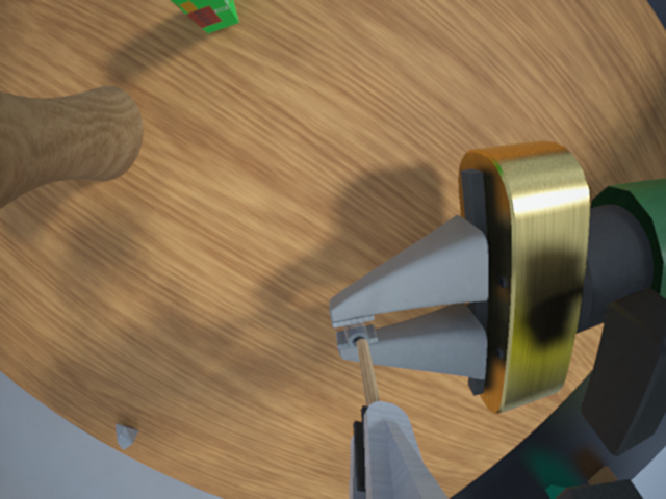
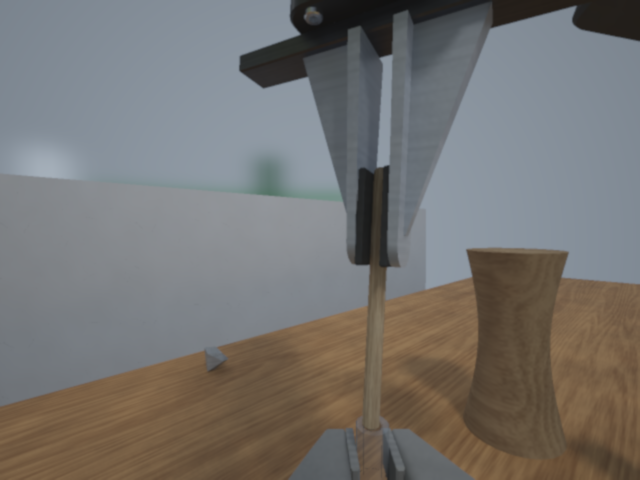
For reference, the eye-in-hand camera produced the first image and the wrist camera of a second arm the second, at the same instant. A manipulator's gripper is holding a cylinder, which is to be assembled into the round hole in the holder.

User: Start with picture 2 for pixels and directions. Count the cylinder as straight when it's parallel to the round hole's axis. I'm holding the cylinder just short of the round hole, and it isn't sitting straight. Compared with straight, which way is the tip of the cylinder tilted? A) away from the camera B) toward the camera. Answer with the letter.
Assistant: B
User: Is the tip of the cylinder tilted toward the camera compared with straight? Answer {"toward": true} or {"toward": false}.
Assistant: {"toward": true}
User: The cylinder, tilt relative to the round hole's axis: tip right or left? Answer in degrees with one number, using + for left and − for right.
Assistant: 2.6
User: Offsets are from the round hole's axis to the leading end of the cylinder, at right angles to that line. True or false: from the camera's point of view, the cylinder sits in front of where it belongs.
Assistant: True
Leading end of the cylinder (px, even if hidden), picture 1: [362, 342]
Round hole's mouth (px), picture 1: [358, 341]
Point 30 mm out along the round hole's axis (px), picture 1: [375, 392]
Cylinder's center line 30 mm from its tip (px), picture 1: [370, 391]
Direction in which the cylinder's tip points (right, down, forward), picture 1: [-0.02, -0.30, 0.95]
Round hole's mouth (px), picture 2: [372, 424]
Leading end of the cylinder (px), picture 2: [370, 426]
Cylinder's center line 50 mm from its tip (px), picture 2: [379, 237]
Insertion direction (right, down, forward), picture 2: [0.01, 1.00, 0.07]
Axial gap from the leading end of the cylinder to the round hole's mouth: 0.3 mm
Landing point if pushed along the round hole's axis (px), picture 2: [370, 427]
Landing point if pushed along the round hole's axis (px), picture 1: [361, 342]
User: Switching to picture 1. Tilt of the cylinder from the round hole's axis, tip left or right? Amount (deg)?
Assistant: Right, 4.2°
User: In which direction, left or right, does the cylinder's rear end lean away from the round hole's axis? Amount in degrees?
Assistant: Left, 4.2°
